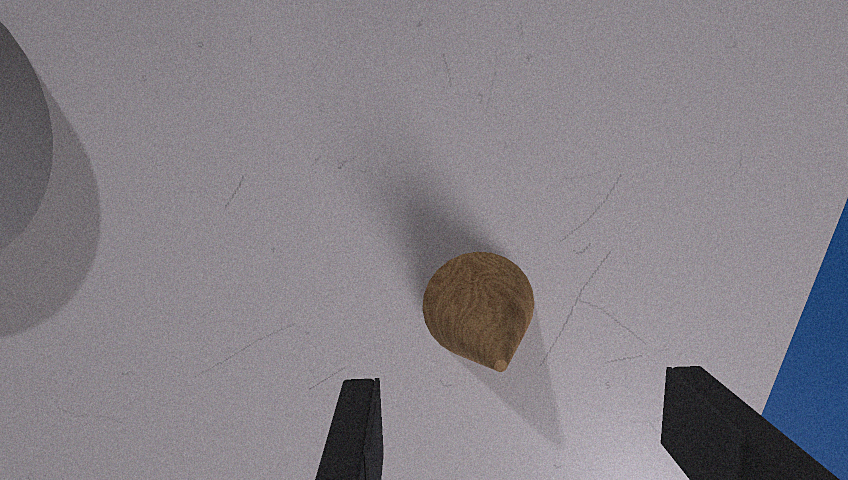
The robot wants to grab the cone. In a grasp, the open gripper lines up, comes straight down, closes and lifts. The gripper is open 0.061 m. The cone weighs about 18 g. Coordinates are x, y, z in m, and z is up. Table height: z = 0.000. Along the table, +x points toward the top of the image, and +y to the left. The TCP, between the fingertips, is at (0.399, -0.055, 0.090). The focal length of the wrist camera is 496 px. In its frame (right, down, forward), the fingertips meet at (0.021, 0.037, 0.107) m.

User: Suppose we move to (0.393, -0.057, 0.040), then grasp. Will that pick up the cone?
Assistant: Yes

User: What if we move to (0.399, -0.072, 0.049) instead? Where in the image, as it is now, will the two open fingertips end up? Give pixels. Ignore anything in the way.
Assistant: (449, 339) and (653, 331)
